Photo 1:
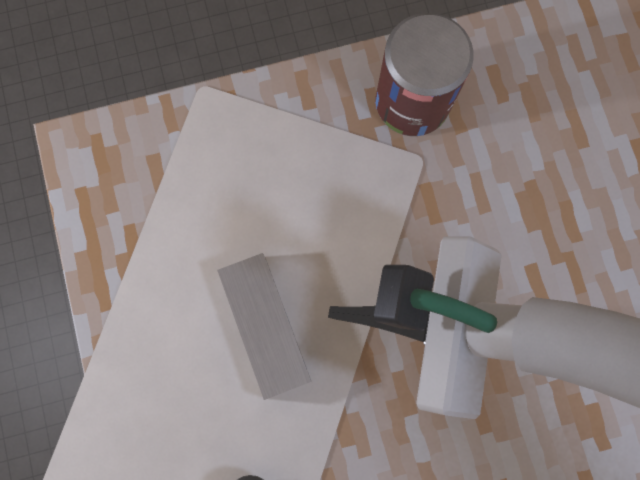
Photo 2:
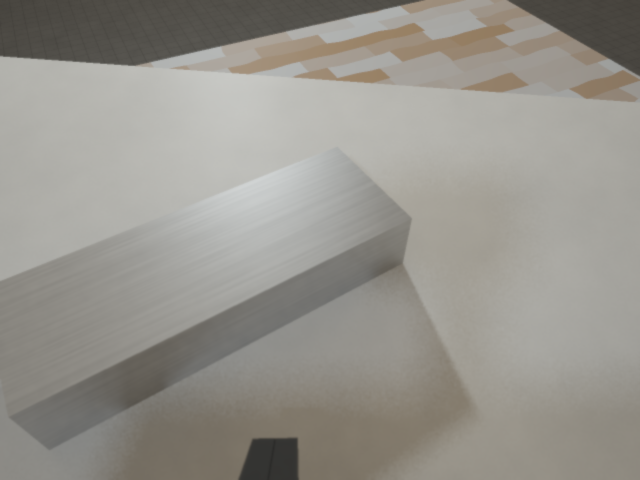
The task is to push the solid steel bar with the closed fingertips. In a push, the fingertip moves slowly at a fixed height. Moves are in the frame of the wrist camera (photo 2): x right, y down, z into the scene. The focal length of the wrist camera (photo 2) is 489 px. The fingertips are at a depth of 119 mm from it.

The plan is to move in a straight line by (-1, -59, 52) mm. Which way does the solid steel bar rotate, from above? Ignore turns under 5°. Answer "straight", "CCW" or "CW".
CCW

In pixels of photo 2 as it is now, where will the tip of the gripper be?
(285, 222)

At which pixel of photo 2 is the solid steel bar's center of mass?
(216, 274)

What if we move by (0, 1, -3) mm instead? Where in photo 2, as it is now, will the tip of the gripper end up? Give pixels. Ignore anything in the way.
(275, 465)
